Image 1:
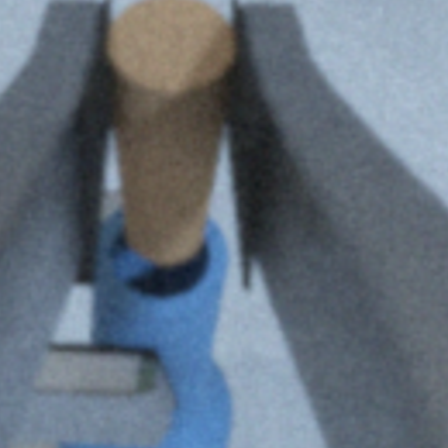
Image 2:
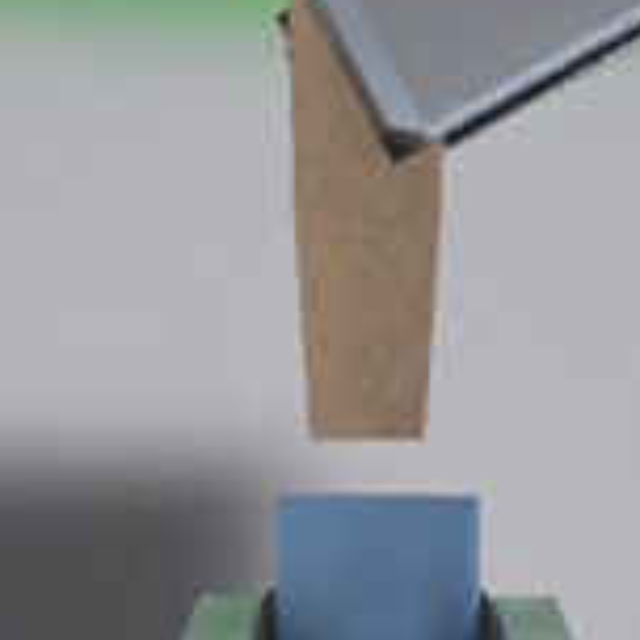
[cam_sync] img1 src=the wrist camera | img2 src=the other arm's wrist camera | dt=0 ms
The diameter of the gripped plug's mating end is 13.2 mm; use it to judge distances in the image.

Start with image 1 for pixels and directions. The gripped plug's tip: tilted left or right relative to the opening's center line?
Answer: right
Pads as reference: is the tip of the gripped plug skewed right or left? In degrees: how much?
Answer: 0.0°
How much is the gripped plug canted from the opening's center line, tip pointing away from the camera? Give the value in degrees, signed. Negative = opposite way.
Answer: -0.1
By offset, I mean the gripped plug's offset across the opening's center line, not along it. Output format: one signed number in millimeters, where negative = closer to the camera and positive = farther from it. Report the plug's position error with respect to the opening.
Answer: 0.9
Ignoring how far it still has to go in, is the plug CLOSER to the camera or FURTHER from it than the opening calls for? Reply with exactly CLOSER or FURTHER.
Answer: FURTHER
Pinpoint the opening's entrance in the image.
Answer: (160, 254)
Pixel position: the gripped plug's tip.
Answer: (165, 229)
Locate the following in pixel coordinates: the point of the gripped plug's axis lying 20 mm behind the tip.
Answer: (168, 142)
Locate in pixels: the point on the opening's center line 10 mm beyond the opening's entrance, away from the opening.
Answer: (164, 215)
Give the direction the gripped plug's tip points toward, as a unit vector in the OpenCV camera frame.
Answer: [-0.02, 0.65, 0.76]
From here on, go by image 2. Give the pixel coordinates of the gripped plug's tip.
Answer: (367, 440)
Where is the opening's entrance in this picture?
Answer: (377, 495)
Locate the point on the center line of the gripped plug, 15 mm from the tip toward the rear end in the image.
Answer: (367, 270)
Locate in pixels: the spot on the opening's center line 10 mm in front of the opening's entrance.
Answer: (377, 384)
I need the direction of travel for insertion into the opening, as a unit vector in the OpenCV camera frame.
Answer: [0.00, 0.99, 0.12]
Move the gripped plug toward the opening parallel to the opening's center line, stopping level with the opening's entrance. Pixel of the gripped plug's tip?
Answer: (367, 495)
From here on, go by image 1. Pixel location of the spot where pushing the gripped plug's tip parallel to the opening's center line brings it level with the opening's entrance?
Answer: (163, 248)
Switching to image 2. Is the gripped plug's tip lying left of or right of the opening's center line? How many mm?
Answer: 0.9 mm left
